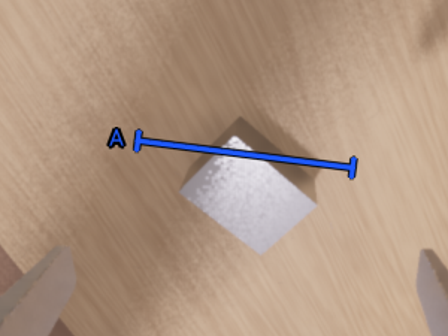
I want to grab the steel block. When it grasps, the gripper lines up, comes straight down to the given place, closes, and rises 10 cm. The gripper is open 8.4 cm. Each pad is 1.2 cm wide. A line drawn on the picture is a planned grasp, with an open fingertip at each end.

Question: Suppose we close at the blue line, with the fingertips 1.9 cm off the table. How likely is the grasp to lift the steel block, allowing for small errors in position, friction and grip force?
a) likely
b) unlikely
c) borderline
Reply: b
